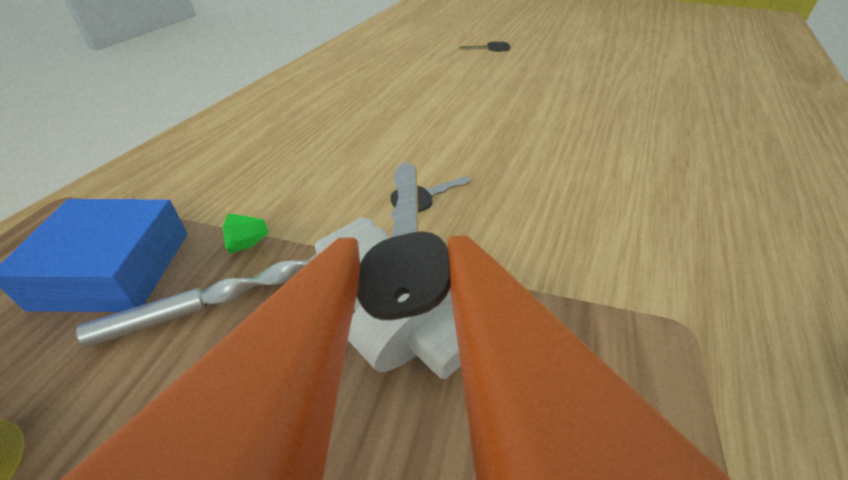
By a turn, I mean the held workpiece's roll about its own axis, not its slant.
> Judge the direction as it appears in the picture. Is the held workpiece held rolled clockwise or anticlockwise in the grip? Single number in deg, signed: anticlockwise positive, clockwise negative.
18
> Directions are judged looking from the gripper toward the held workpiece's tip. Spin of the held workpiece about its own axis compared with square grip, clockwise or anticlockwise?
Anticlockwise
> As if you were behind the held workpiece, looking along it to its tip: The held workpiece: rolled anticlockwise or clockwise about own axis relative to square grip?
Anticlockwise
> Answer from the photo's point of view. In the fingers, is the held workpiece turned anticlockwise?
Yes
